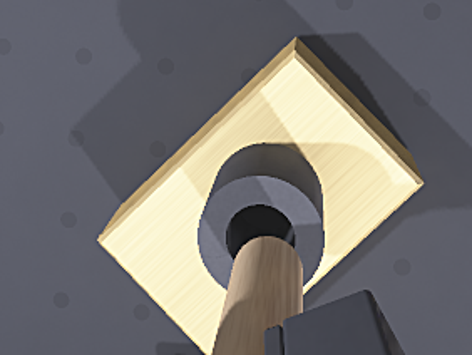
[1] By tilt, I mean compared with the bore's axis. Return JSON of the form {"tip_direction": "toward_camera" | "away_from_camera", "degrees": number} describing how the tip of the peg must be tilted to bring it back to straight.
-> {"tip_direction": "toward_camera", "degrees": 6}
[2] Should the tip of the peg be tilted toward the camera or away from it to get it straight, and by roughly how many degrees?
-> Toward the camera, 6°
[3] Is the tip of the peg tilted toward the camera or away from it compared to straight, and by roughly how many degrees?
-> Away from the camera, 6°
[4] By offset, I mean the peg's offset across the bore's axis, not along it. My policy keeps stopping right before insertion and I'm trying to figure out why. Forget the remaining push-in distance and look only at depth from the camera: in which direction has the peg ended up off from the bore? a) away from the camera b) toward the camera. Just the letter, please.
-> a
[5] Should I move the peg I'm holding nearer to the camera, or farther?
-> I should move it nearer.
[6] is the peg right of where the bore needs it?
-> yes
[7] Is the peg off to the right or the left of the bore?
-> It's off to the right.
